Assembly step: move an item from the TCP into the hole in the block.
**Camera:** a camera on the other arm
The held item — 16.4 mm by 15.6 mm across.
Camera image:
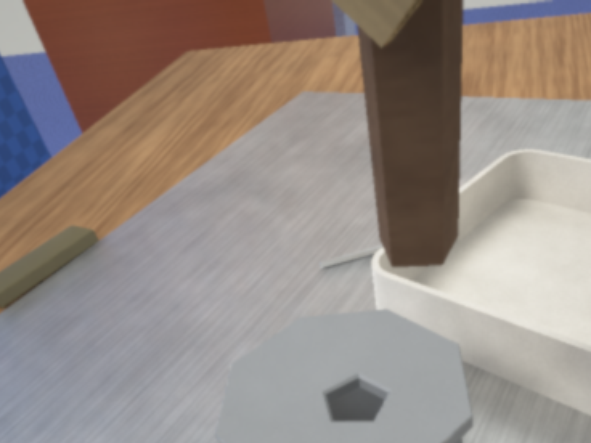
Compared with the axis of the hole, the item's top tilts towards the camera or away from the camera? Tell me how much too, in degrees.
towards, 4°
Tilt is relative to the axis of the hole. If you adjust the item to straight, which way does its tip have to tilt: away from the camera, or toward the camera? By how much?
Toward the camera, 4 degrees
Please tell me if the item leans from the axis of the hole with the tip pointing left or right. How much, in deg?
0°
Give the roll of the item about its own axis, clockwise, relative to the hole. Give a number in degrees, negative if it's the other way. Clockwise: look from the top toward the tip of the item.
+2
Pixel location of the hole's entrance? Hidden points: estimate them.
[355, 398]
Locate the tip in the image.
[418, 246]
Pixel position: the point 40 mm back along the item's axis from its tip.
[408, 28]
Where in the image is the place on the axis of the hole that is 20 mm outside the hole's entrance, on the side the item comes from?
[345, 340]
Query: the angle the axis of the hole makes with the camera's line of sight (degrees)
44°
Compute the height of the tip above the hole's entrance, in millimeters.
42.4 mm
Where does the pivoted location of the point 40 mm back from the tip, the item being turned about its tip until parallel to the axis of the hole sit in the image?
[409, 21]
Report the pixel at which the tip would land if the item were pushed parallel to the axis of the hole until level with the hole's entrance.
[424, 390]
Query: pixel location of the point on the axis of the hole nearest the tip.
[332, 258]
